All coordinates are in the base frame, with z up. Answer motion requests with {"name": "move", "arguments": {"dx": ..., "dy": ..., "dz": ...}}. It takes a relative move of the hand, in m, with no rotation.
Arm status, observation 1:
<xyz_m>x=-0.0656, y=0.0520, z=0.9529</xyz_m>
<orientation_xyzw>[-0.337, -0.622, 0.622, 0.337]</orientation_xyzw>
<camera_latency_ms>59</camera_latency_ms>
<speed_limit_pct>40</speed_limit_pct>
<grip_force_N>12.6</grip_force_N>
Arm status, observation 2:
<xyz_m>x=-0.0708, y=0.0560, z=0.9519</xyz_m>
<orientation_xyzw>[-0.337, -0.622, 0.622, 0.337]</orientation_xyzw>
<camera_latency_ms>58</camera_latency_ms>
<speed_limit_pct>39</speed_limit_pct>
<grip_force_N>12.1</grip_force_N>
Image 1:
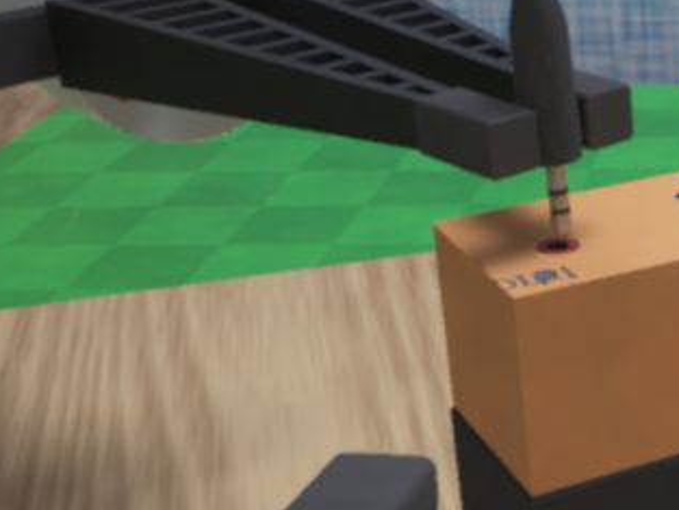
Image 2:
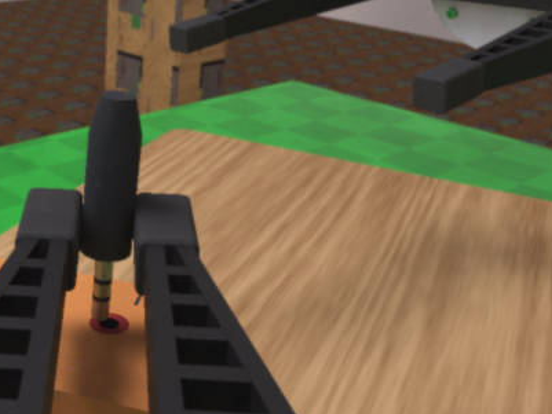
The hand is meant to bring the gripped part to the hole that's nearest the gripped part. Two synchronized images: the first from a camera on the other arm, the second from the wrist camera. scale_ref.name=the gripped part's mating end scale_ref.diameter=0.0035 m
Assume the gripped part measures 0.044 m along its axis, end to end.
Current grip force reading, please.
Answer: 12.1 N
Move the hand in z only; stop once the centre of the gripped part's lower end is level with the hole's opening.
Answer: {"name": "move", "arguments": {"dx": 0.0000, "dy": 0.0000, "dz": -0.0015}}
